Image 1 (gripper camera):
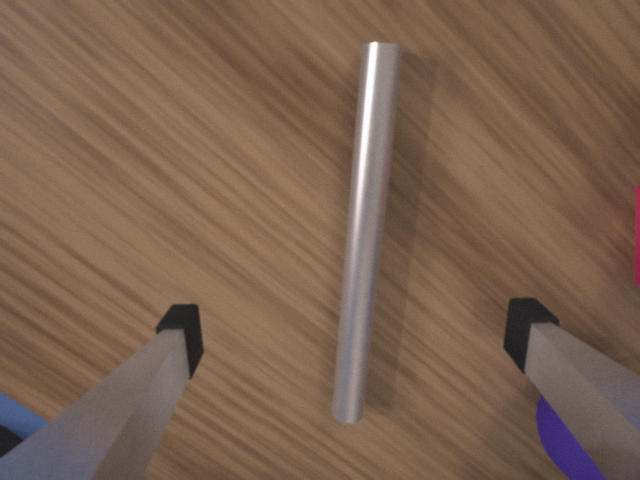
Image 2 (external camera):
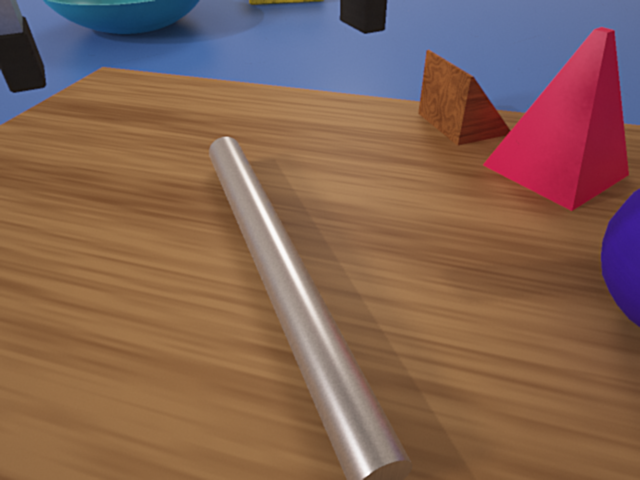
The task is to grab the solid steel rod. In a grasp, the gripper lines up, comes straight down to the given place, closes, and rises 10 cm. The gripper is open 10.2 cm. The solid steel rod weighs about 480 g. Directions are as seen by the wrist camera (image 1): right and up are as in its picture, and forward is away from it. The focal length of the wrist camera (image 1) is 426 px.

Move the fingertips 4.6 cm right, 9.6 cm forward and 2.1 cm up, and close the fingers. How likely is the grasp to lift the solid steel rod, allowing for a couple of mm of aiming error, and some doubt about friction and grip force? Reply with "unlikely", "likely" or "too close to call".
likely
